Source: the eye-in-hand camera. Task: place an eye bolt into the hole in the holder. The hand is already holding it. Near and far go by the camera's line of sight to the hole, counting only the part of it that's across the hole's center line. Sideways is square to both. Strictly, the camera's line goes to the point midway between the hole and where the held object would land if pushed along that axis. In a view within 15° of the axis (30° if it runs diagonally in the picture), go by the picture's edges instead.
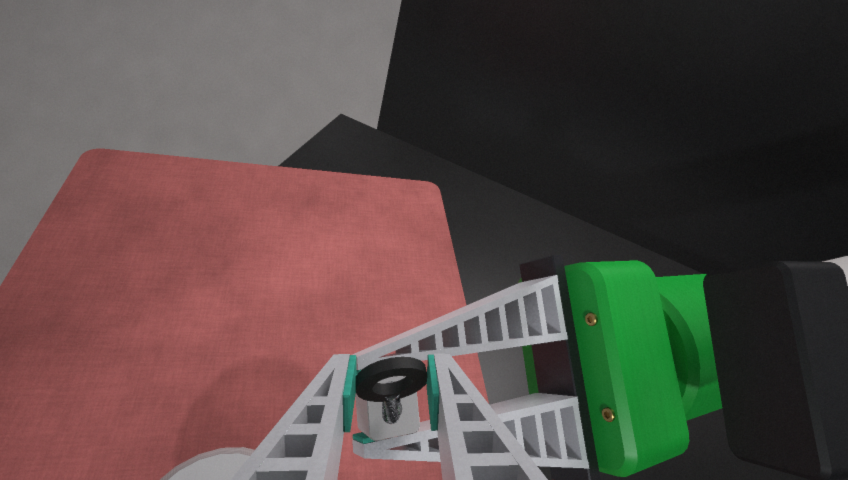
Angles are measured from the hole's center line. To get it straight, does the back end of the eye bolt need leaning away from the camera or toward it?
Away from the camera

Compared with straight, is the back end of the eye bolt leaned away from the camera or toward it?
Toward the camera

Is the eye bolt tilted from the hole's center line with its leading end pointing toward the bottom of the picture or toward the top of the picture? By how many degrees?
down, 19°

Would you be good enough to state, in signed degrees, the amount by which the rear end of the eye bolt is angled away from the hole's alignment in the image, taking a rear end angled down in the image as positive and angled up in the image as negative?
-19°

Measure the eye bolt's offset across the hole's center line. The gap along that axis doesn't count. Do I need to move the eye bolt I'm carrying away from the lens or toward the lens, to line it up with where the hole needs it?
I need to move it away from the lens.

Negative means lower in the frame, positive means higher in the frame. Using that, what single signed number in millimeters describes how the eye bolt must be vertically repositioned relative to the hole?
+1.6 mm

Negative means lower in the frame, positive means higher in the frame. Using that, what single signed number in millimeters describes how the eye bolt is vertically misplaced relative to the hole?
-1.6 mm
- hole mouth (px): (392, 409)
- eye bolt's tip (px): (391, 415)
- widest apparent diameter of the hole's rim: 23 px
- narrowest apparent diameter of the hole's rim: 20 px
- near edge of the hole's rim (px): (382, 405)
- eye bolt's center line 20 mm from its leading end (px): (391, 385)
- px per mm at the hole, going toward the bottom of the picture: 3.7
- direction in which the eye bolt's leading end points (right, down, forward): [-0.07, 0.68, 0.73]
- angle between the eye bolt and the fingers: 59°
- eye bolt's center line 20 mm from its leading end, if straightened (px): (414, 427)
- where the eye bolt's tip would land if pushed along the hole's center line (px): (387, 414)
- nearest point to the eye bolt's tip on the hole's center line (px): (395, 411)
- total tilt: 33°
